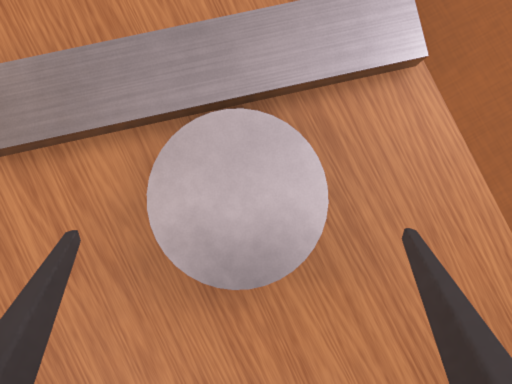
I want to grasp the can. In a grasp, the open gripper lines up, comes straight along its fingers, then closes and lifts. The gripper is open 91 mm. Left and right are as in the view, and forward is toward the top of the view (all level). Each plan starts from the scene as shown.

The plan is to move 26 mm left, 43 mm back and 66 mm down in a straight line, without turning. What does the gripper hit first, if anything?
Nothing

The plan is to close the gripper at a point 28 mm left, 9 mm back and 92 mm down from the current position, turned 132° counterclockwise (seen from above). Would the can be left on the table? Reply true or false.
true

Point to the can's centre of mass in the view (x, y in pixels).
(238, 199)
